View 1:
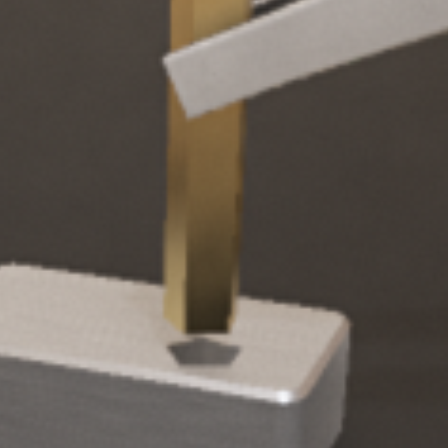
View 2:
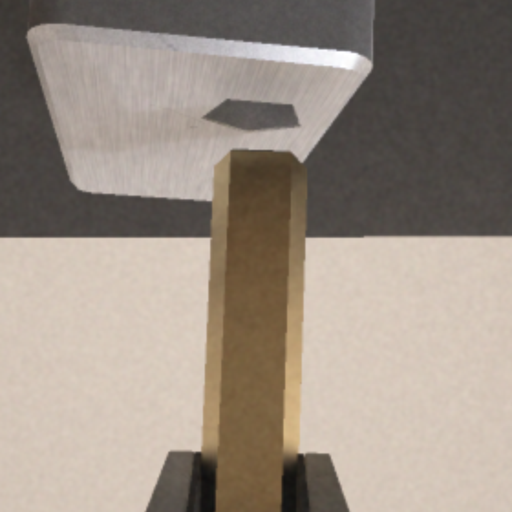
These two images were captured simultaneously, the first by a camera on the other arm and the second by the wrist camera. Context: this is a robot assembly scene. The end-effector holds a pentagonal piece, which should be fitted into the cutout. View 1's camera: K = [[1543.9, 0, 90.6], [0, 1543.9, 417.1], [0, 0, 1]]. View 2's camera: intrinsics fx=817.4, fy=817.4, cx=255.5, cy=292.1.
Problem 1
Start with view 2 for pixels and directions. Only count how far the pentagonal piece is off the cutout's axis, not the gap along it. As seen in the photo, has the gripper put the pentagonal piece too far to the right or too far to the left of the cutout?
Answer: It has put it too far to the right.
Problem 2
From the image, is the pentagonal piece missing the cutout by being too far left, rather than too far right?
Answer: No
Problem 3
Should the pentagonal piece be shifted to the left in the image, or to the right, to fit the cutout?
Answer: It should be shifted to the left.
